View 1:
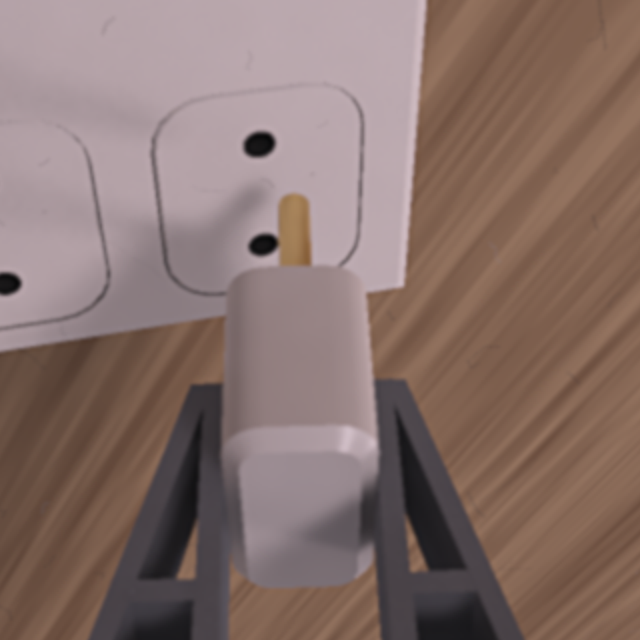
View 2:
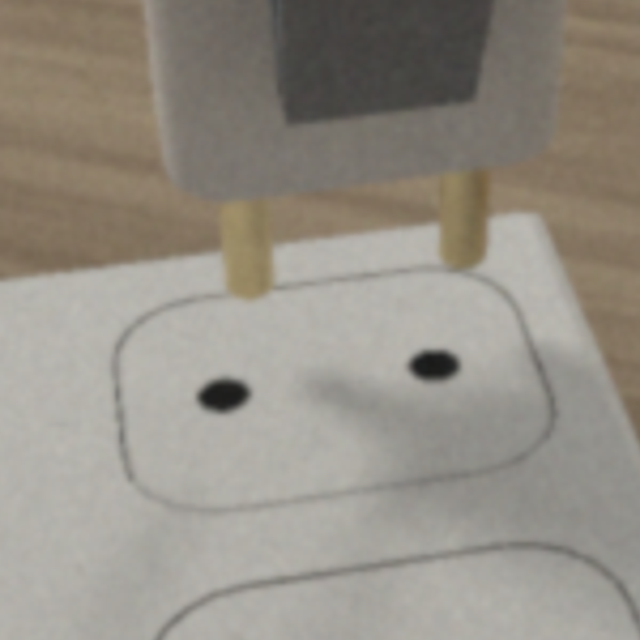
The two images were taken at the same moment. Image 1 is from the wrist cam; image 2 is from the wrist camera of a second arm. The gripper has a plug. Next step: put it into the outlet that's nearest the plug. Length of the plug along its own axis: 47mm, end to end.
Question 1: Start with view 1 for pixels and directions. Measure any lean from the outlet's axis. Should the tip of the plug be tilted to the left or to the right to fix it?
The tip should be tilted to the left.
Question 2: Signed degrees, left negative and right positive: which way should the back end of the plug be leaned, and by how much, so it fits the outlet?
+11°
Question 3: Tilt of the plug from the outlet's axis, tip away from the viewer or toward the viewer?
Away
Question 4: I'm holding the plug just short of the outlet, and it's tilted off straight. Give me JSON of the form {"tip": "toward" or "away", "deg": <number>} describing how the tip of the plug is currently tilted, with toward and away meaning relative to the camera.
{"tip": "away", "deg": 2}
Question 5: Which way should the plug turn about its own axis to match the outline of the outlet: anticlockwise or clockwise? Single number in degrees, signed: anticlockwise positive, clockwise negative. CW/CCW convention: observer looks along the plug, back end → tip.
0
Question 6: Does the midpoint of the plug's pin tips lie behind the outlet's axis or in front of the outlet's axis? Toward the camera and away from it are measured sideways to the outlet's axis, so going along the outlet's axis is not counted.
Behind
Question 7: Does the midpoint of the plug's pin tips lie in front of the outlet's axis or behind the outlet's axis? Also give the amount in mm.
Behind, 3.9 mm
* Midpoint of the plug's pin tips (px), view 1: [295, 253]
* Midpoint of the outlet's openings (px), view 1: [261, 196]
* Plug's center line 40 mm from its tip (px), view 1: [300, 478]
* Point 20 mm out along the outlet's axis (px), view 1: [290, 290]
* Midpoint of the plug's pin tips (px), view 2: [357, 270]
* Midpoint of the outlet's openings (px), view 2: [329, 380]
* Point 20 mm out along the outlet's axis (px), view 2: [318, 194]
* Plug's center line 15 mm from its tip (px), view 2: [355, 147]
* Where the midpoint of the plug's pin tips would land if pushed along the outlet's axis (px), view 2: [361, 355]
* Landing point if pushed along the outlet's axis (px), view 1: [281, 211]
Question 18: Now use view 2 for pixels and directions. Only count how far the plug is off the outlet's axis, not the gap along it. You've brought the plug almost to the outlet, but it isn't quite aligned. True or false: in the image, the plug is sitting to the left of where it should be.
False
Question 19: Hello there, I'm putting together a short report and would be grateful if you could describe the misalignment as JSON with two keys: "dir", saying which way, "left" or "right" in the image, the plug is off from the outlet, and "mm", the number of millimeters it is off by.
{"dir": "right", "mm": 3.0}
